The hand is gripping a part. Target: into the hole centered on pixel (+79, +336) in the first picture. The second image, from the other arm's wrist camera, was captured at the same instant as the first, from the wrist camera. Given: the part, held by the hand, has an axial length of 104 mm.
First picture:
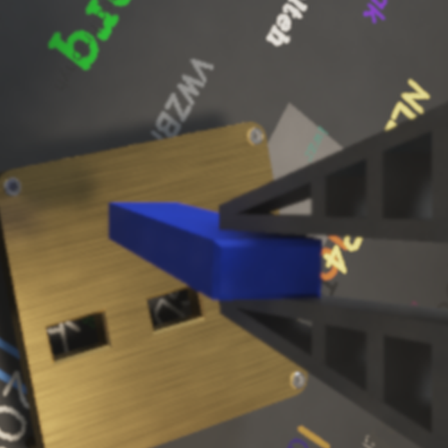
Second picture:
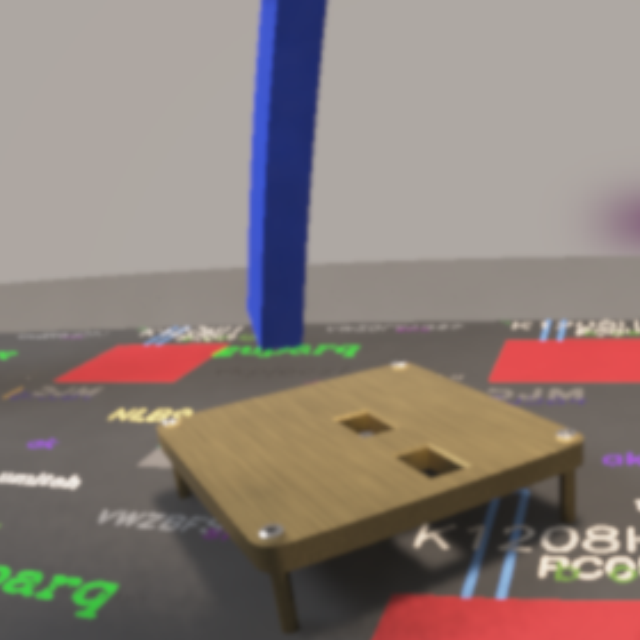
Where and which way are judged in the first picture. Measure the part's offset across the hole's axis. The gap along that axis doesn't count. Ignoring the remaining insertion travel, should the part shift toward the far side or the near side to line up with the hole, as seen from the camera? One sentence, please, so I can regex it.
It should shift toward the far side.

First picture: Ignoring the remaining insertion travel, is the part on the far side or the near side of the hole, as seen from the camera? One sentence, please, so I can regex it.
It is on the near side.

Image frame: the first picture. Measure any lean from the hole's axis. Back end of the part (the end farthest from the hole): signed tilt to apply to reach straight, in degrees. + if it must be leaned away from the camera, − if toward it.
17°

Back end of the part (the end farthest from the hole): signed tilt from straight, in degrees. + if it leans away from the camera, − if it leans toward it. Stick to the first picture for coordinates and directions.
-17°

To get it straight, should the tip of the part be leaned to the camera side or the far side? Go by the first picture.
Lean it 17° to the camera side.

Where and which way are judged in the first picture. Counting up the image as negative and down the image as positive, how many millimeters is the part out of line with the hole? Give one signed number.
-38.1 mm

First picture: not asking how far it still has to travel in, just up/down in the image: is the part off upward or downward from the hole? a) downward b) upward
b

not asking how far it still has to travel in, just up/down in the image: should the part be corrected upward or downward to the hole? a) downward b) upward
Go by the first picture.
a

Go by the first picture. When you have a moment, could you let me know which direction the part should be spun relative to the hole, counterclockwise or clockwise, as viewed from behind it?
Counterclockwise

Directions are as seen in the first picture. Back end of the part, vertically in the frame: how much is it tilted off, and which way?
7°, down
